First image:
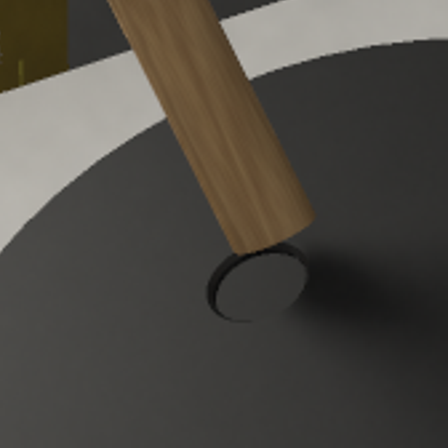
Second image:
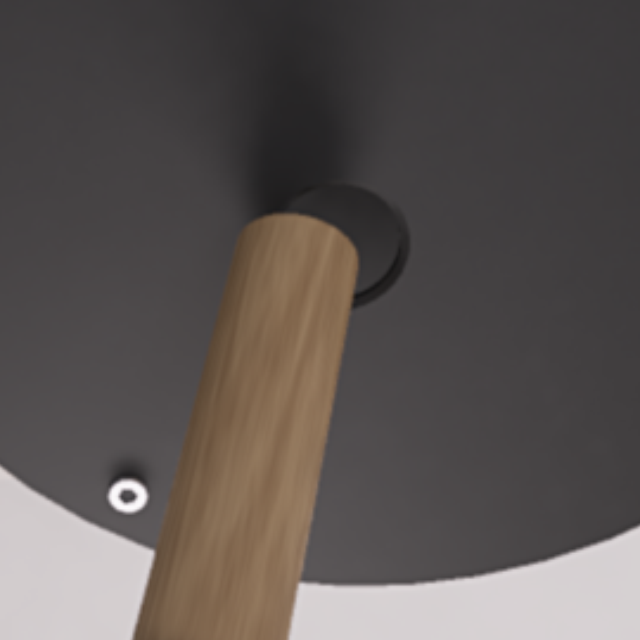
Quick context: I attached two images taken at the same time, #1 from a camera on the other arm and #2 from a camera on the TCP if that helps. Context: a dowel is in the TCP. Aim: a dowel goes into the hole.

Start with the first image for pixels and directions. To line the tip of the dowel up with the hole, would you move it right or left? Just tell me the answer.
left
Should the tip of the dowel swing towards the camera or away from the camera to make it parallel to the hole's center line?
away
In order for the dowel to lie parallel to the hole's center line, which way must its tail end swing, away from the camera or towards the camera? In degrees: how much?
towards, 29°
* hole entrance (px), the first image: (257, 281)
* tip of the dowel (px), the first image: (274, 233)
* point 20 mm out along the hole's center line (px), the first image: (211, 194)
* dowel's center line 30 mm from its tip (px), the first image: (188, 61)
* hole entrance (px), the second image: (337, 247)
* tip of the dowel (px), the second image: (296, 255)
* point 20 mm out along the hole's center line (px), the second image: (359, 325)
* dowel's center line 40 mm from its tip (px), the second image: (223, 580)
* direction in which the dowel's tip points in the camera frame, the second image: [0.24, -0.76, 0.60]
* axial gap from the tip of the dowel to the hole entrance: 6.9 mm
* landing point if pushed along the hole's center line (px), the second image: (291, 231)
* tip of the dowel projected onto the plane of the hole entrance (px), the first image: (289, 262)
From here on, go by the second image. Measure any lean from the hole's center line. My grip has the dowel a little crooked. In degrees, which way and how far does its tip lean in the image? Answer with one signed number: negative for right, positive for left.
-19°
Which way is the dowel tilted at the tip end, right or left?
Right
